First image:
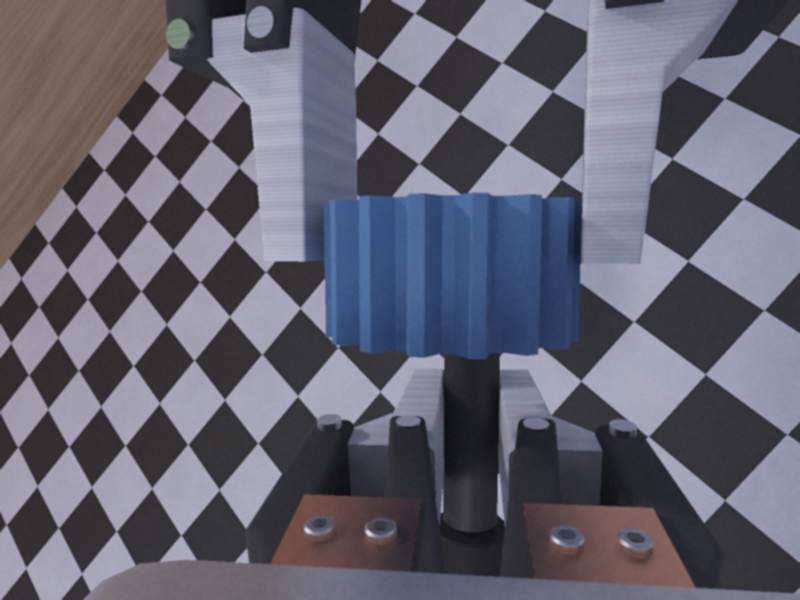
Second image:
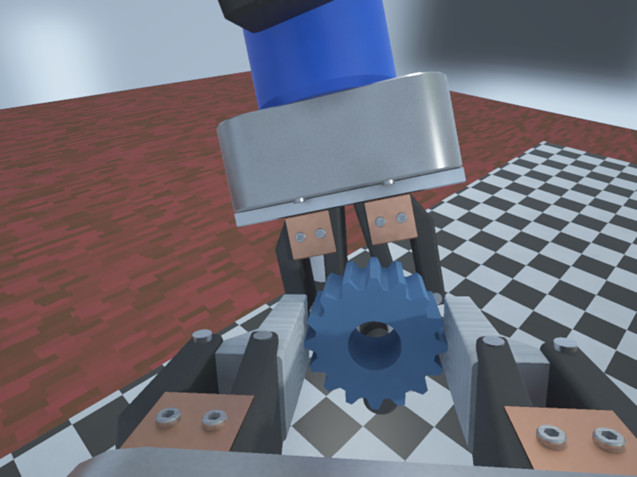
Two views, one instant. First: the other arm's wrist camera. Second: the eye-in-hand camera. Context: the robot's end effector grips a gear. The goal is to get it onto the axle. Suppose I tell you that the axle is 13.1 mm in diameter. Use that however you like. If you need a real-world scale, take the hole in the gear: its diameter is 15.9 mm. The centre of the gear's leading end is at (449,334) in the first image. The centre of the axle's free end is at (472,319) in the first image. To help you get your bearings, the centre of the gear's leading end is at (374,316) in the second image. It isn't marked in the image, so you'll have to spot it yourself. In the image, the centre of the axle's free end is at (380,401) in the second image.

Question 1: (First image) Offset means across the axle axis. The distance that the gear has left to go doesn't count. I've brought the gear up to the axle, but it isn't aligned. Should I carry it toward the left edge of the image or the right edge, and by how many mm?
The right edge, 4.5 mm

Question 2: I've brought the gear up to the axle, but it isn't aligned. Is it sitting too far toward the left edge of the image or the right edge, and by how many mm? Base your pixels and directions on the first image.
The left edge, 4.5 mm

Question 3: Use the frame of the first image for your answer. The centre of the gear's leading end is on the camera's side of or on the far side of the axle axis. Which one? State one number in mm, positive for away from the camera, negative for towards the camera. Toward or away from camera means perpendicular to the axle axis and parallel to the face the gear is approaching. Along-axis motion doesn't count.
-34.4
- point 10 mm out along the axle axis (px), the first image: (472,276)
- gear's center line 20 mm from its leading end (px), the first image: (450,217)
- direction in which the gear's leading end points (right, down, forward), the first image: [0.00, 1.00, 0.10]
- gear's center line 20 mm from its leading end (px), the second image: (374,342)
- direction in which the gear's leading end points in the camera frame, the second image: [0.12, -0.23, 0.97]
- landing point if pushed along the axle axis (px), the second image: (374,313)
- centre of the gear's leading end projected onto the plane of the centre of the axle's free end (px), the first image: (449,344)

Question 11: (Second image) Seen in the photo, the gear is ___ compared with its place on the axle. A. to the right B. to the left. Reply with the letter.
B
